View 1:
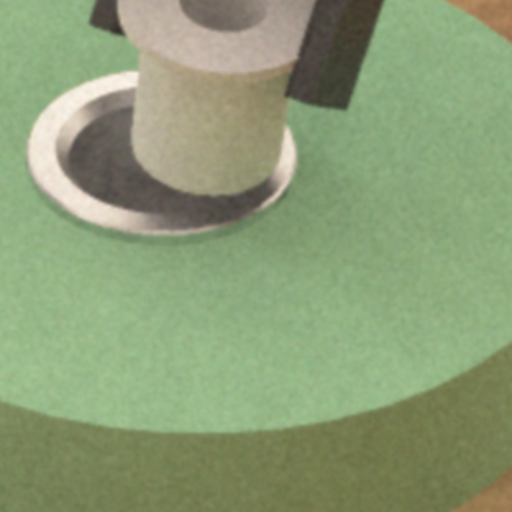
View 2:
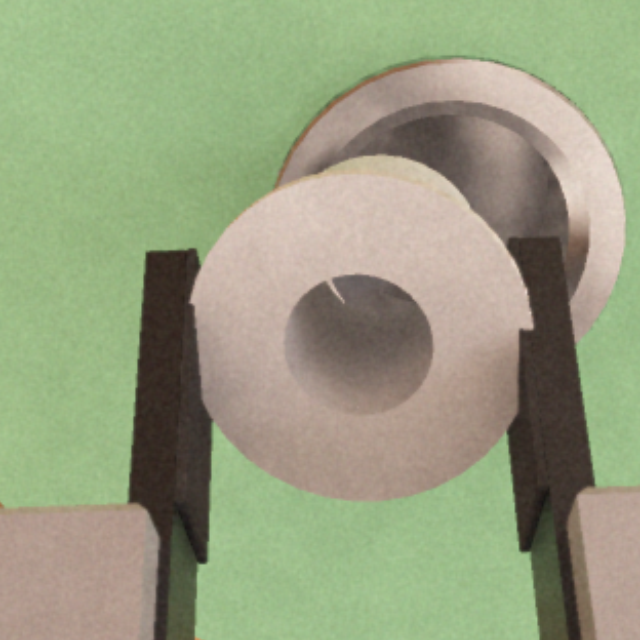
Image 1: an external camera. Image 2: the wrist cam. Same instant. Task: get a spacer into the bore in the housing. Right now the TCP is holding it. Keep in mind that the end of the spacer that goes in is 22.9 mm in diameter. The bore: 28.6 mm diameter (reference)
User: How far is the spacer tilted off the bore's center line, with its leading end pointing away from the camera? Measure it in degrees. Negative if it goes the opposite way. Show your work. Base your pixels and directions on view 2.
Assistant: Leading end at x=380, y=257
20 mm back along its center line: x=365, y=316
If it were straight, that would be at x=387, y=328
The difference has a component of 14.8 px nearer to the camera
At about 9.68 px/mm, that's 14.8 / 9.68 = 1.5 mm
Its tail end leans asin(1.5 / 20) = 4° that way, so its leading end points further from the camera
Answer: 4

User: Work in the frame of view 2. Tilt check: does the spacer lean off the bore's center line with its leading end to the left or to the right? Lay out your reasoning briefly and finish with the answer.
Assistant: Leading end at x=380, y=257
20 mm back along its center line: x=365, y=316
If it were straight, that would be at x=387, y=328
The difference has a component of 18.9 px to the left
At about 10.48 px/mm, that's 18.9 / 10.48 = 1.8 mm
Its tail end leans asin(1.8 / 20) = 5° that way, so its leading end points to the right
Answer: right

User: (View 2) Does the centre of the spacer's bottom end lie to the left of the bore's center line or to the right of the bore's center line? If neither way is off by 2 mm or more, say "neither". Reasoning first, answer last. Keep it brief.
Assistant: Leading end at x=380, y=257, bore at x=447, y=243
Gap along the axis ≈ 4.3 mm
Pushed straight in, it lands at x=379, y=245
Its miss has a component of 67.7 px to the left
Scale that way ≈ 8.77 px/mm
Offset = 67.7 / 8.77 = 7.7 mm
Answer: left
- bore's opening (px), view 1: x=162, y=148
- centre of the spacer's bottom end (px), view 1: x=207, y=142
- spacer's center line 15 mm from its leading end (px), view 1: x=216, y=69
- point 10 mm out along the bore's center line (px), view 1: x=163, y=95
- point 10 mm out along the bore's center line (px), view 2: x=455, y=273
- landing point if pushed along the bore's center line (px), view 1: x=206, y=164

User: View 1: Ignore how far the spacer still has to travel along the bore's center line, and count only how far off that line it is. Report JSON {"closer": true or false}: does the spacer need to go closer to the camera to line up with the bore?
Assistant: {"closer": false}

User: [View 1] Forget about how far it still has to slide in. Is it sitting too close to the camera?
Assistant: Yes
